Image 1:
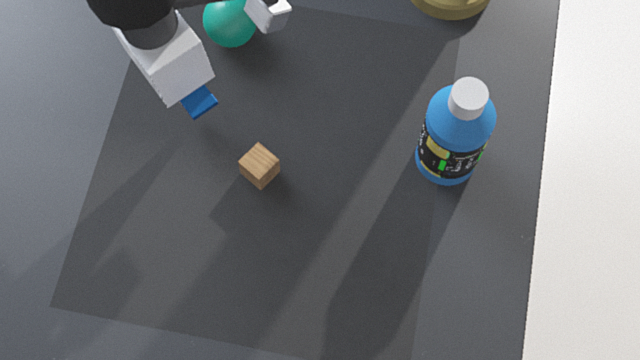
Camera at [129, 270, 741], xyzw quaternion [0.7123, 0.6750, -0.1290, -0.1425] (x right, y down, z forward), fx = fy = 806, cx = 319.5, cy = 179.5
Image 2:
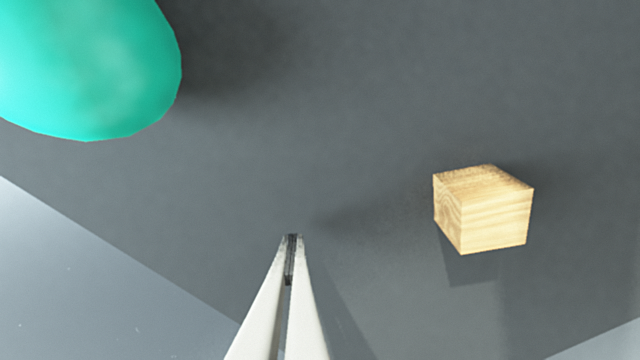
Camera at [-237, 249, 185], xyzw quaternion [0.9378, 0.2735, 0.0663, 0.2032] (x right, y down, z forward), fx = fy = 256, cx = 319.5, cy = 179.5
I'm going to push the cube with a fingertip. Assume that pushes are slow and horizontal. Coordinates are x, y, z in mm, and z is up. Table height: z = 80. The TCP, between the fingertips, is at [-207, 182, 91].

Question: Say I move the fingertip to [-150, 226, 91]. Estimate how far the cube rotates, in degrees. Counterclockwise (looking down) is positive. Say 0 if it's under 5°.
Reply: 25
